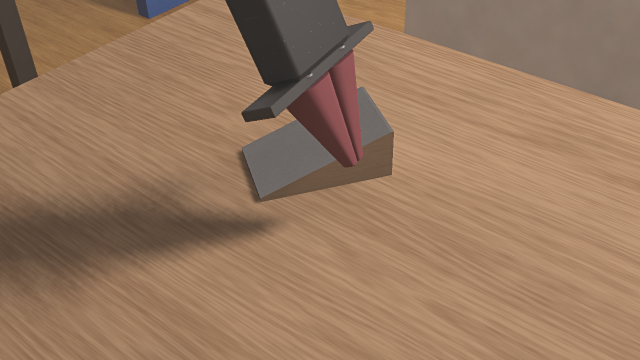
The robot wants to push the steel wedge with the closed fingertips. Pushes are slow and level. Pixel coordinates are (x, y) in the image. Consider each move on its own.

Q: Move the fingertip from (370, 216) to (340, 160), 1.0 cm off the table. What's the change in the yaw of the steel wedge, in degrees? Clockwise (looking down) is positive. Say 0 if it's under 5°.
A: 0

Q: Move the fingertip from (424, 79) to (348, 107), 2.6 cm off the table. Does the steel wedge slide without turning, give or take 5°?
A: No
